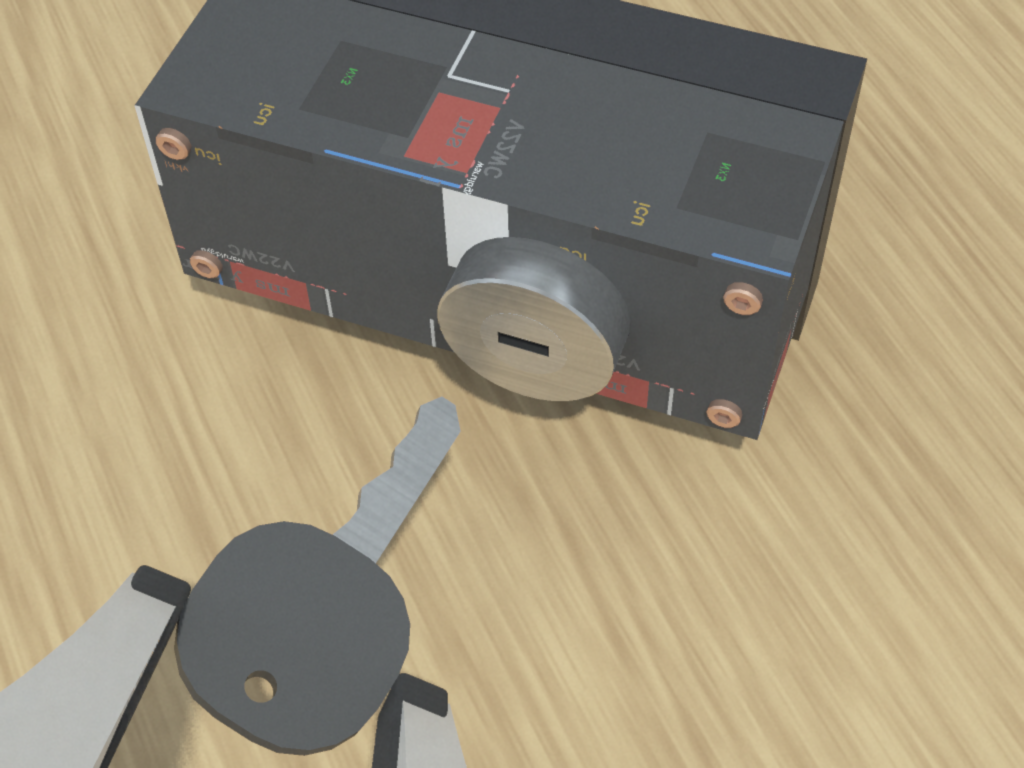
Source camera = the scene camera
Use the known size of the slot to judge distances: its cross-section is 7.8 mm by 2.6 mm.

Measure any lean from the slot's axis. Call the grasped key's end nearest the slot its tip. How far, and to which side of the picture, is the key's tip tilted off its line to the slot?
7° to the right

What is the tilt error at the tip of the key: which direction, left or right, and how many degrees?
Right, 7°

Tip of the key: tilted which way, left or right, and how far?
7° to the right

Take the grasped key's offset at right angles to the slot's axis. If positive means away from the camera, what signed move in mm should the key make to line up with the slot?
+1.5 mm

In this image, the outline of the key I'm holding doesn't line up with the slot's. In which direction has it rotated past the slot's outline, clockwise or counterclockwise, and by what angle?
Clockwise, 20°.

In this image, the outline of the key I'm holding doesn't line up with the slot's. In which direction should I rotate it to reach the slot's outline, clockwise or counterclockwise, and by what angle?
Counterclockwise, 20°.

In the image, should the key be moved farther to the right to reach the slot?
Yes

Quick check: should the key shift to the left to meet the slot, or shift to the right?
It should shift to the right.

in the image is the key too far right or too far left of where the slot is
too far left
